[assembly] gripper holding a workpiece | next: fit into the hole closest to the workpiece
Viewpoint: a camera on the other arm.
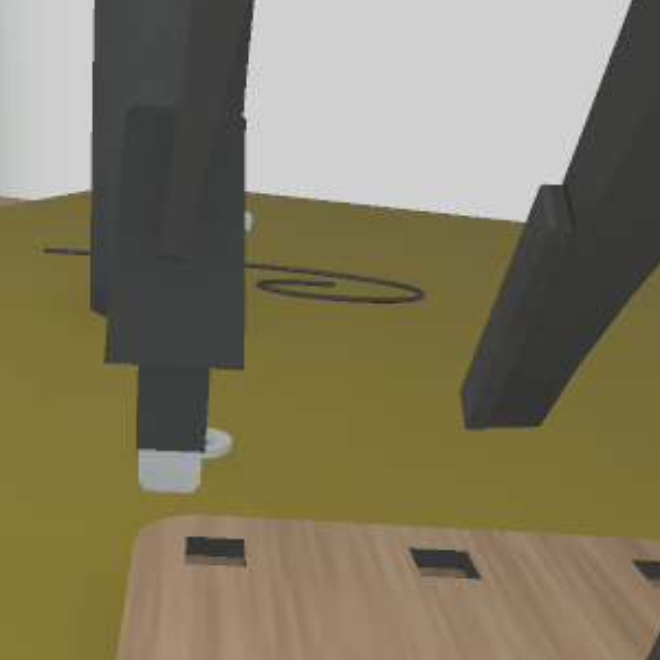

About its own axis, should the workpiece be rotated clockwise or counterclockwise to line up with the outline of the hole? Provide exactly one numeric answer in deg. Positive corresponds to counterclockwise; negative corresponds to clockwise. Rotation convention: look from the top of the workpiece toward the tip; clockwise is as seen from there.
-1
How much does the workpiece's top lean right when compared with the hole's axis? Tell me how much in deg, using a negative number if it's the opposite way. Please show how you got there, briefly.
Tip at (169, 482)
30 mm back along its center line: (175, 349)
If it were straight, that would be at (175, 349)
The difference has a component of 0.0 px left
At about 4.83 px/mm, that's 0.0 / 4.83 = 0.0 mm
Its top leans asin(0.0 / 30) = 0° that way
Final answer: 0
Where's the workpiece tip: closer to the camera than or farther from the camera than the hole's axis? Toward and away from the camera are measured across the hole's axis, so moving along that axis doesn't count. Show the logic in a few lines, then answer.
Tip at (169, 482), hole at (215, 551)
Gap along the axis ≈ 14.3 mm
Pushed straight in, it lands at (166, 540)
Its miss has a component of 8.2 px farther from the camera
Scale that way ≈ 2.03 px/mm
Offset = 8.2 / 2.03 = 4.0 mm
Final answer: Farther
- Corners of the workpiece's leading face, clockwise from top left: (147, 472), (192, 474), (192, 492), (145, 490)
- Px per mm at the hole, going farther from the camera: 2.1
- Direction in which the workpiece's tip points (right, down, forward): [-0.05, 0.90, 0.44]
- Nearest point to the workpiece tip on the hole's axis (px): (219, 492)
